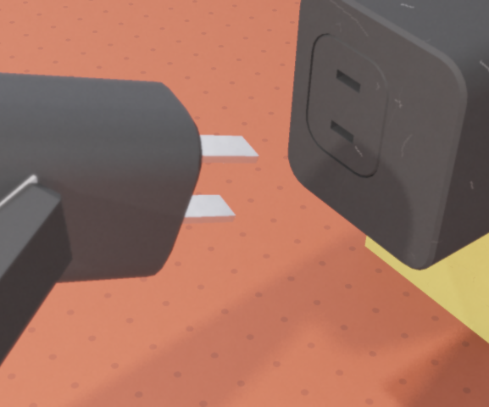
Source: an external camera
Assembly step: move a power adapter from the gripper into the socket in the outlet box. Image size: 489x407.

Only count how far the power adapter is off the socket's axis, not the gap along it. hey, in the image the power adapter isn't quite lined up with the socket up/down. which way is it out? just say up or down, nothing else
down
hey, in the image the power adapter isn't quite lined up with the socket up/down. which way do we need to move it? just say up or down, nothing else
up
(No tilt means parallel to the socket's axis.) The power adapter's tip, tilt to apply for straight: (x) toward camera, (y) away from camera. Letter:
x
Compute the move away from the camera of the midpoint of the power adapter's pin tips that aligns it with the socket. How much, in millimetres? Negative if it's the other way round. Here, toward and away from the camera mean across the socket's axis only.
14.7
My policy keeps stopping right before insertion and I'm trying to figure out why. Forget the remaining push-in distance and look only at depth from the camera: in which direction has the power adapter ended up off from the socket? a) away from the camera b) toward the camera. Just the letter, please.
b
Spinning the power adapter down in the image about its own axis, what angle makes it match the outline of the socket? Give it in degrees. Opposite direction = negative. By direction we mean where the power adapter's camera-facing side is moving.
-3
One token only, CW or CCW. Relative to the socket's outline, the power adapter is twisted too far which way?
CW
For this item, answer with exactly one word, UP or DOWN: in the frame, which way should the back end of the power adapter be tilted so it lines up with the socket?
DOWN
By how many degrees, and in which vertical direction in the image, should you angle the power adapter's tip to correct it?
19° up
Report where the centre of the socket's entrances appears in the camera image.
(345, 107)
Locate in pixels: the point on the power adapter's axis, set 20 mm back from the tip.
(140, 180)
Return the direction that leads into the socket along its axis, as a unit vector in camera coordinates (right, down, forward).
[0.78, -0.37, 0.51]
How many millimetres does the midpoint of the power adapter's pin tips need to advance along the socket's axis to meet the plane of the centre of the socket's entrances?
39.2 mm
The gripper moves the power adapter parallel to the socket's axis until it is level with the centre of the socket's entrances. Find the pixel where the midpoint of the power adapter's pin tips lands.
(395, 109)
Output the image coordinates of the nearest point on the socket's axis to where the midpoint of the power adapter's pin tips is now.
(193, 172)
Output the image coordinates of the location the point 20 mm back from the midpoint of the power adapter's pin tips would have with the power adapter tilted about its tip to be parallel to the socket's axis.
(145, 221)
